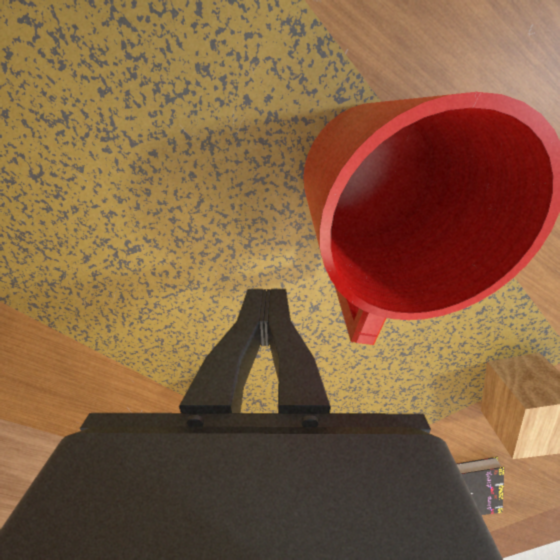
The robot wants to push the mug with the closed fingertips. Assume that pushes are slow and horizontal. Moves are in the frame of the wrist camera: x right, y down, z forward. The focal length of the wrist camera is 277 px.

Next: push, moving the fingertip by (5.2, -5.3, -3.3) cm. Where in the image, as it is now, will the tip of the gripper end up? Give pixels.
(383, 184)

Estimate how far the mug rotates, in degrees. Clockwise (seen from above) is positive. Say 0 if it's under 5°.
26

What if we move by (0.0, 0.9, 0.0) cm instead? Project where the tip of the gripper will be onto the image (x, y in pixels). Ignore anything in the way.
(267, 316)

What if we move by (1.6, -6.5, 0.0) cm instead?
(296, 182)

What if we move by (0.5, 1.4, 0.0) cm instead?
(277, 326)

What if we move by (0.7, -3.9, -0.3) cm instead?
(279, 228)

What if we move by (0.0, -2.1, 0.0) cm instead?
(267, 263)

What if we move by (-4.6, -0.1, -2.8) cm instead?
(161, 303)

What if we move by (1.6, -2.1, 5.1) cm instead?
(292, 267)

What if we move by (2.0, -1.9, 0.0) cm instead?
(303, 265)
